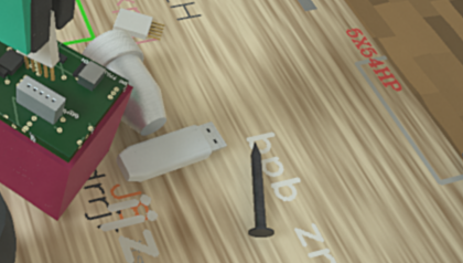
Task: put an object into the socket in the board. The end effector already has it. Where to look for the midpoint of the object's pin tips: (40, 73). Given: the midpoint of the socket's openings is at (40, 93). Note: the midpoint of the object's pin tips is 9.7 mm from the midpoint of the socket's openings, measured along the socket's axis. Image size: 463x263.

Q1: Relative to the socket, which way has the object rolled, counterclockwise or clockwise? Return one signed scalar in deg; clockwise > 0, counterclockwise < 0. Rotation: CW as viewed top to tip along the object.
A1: 2.1
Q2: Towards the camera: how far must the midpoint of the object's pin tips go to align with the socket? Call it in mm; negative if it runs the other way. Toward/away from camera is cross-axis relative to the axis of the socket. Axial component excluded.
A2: 0.4
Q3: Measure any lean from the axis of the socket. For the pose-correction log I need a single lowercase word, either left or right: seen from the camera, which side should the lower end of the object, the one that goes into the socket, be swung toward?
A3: left
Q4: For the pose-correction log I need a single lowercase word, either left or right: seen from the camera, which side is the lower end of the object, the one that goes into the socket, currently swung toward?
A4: right
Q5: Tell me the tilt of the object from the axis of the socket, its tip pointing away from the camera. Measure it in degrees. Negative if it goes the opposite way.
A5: -4.9
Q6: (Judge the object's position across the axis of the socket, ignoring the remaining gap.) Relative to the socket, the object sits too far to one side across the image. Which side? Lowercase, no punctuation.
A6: left
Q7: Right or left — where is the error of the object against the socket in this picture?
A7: Left
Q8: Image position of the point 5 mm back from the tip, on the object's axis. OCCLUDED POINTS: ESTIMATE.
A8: (38, 62)
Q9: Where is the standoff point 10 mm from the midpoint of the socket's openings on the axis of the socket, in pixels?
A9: (42, 74)
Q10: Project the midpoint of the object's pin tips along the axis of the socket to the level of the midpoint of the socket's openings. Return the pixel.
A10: (38, 91)
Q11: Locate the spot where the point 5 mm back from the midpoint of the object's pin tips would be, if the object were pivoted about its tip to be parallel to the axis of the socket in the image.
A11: (41, 63)
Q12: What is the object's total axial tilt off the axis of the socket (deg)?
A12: 11.1
